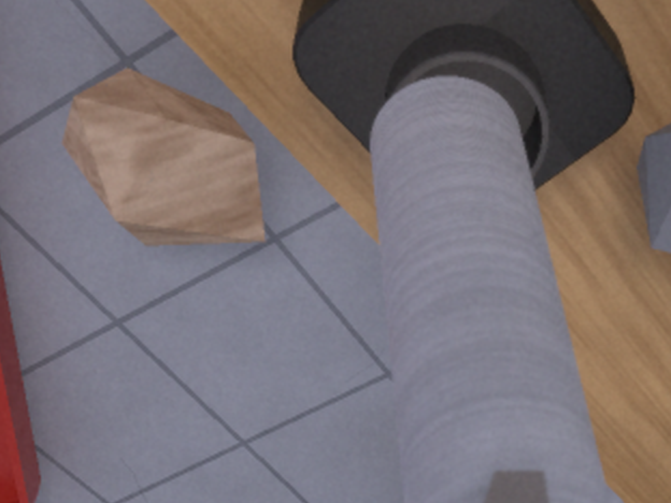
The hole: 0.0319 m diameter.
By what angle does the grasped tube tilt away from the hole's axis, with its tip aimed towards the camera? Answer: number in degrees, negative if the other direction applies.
6

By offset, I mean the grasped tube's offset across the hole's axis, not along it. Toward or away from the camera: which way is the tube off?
Toward the camera

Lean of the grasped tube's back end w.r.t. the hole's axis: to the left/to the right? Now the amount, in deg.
Right, 4°

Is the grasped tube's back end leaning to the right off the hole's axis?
Yes

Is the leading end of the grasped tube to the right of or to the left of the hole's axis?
Left

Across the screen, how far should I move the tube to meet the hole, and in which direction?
4.6 mm to the right

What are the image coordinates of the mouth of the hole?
(467, 135)

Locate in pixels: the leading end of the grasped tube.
(446, 146)

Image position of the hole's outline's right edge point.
(542, 133)

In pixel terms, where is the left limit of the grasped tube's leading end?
(370, 151)

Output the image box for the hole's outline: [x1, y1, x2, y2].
[392, 60, 542, 202]

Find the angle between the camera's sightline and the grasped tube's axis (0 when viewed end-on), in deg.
34°

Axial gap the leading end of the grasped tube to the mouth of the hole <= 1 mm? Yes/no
No

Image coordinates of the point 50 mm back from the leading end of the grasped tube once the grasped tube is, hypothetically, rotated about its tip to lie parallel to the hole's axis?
(451, 286)

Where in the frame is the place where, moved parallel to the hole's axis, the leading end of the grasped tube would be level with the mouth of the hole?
(446, 131)
